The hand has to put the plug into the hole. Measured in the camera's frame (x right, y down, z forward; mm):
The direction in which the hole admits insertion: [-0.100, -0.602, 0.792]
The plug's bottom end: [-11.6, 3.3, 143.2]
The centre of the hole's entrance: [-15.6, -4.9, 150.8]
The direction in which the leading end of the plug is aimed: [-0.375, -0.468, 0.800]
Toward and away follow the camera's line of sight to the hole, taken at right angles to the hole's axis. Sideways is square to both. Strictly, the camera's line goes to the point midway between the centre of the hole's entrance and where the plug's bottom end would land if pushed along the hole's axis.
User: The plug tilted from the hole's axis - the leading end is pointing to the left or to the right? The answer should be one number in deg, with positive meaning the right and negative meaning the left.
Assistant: -16.2
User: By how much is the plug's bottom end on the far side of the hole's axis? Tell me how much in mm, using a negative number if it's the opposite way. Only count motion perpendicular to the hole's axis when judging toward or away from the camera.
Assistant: +2
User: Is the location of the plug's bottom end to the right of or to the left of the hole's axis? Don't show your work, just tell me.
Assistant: Right
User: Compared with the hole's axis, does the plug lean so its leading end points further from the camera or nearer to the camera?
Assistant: Further
